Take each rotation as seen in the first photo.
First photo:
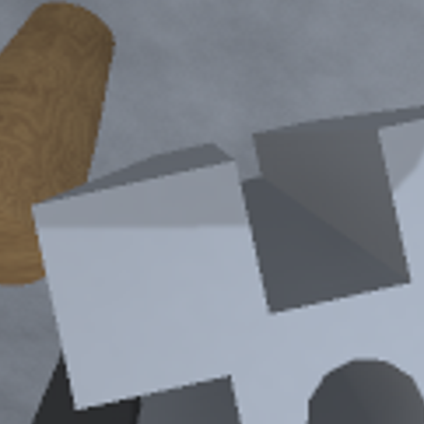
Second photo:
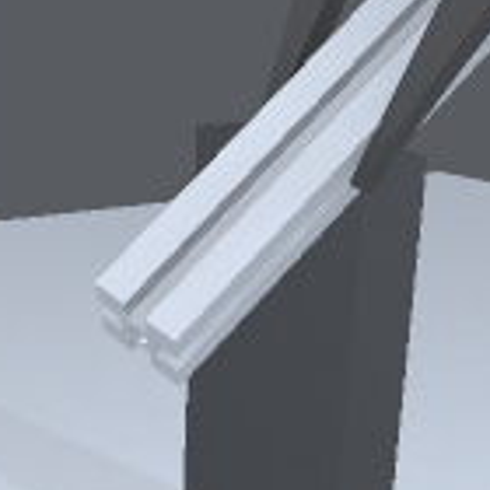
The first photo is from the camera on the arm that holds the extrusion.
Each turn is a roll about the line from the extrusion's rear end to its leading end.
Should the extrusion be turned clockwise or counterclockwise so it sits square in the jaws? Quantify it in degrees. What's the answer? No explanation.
clockwise, 11°
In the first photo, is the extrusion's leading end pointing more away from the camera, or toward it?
away
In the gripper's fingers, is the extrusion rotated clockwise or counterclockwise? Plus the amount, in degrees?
counterclockwise, 11°
